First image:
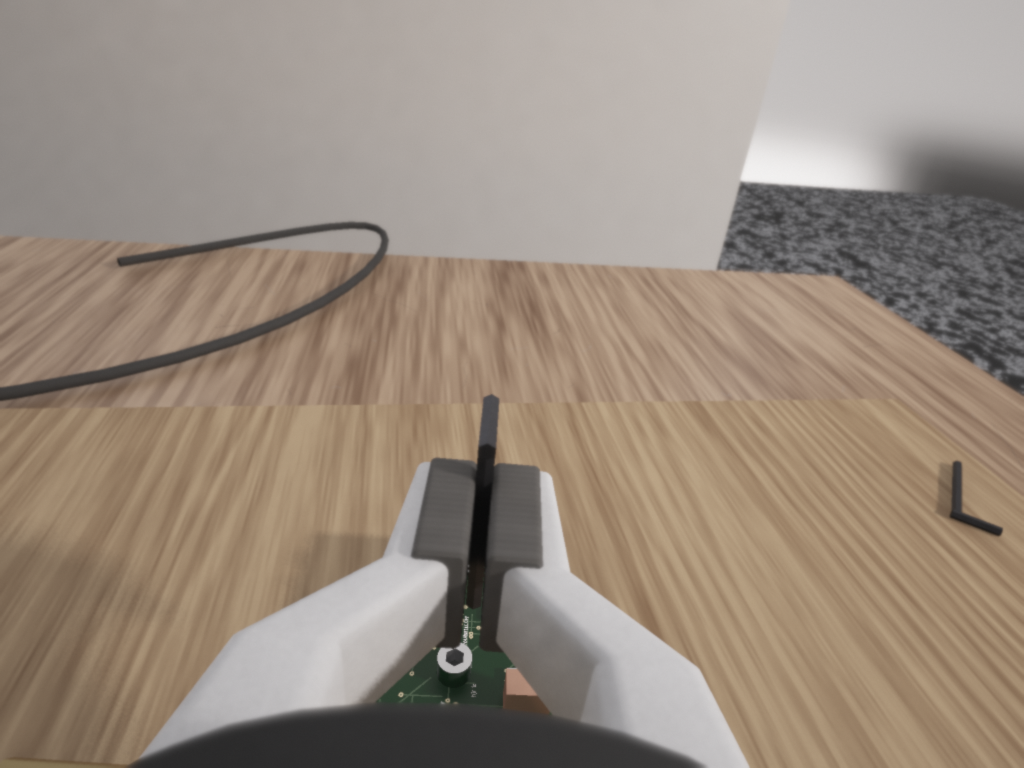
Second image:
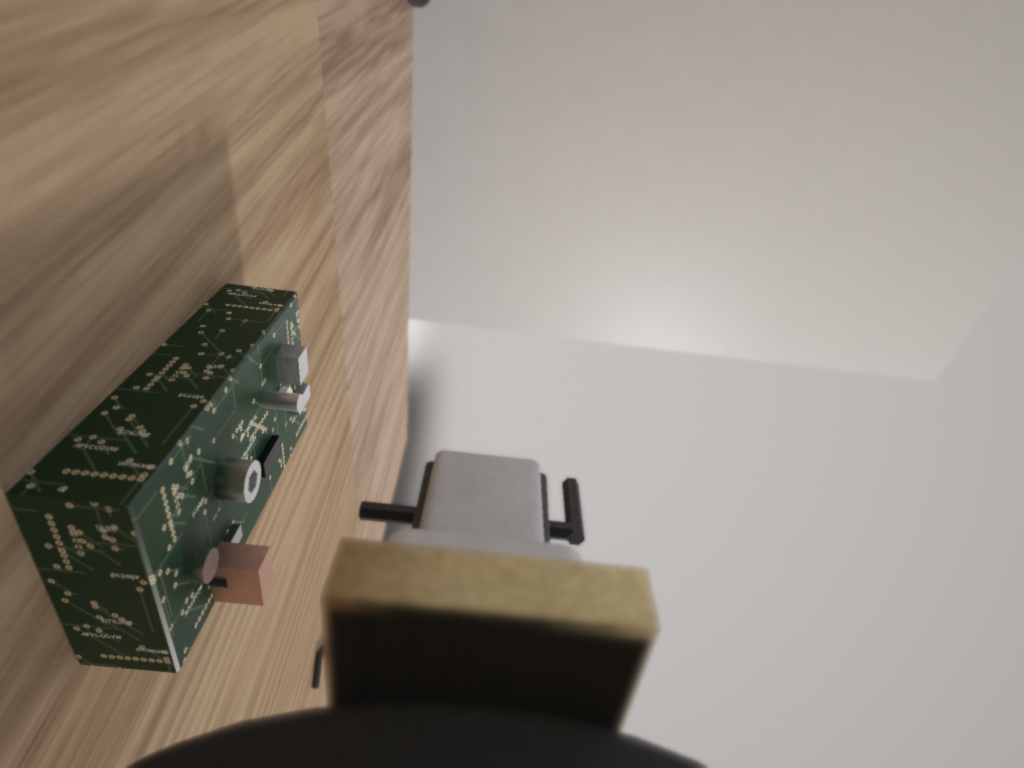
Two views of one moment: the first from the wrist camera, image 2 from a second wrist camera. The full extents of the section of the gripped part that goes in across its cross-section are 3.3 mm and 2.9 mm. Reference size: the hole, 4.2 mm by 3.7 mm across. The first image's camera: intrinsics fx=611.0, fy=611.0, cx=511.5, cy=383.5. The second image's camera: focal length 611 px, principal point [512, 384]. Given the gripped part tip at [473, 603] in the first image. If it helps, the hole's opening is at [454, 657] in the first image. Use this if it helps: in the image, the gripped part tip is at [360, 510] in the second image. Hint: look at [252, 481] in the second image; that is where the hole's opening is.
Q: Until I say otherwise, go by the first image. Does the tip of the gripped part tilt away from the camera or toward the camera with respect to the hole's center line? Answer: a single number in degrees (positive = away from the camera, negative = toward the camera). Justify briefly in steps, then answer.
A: If it were straight, the gripped part would be seen about 39° from end-on
It's seen about 39° from end-on
Its rear end leans 39 - 39 = 0°
Final answer: 0
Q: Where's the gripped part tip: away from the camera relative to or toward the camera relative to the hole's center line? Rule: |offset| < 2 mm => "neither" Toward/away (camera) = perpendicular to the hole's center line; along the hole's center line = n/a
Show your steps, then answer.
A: The first image: tip at [473, 603], hole at [454, 657]
The second image: tip at [360, 510], hole at [252, 481]
Let g be the gap along the axis, d the offset away from the first image's camera, and s the offset to the right in the first image
s ≈ 2.9 mm
In the first image it looks 9.5 mm out along the axis: 0.57 g + 0.82 d - 0.01 s = 9.5
In the second image it looks 17.8 mm out along the axis: 0.95 g + 0.24 d + 0.22 s = 17.8
Solving: g = 18.4 mm, d = -1.1 mm
Final answer: neither
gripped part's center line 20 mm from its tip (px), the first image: [480, 525]
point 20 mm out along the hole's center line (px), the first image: [459, 591]
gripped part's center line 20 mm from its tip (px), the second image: [476, 522]
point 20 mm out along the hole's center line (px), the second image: [371, 493]
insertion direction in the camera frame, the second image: [-0.99, -0.11, -0.05]
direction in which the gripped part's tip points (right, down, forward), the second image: [-0.99, -0.11, -0.05]
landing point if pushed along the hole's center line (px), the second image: [251, 499]
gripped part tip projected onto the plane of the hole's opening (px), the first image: [468, 663]
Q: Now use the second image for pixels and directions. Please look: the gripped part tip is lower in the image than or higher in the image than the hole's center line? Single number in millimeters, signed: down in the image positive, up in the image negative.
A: 2.9
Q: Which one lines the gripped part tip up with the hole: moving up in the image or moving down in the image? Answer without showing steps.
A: up
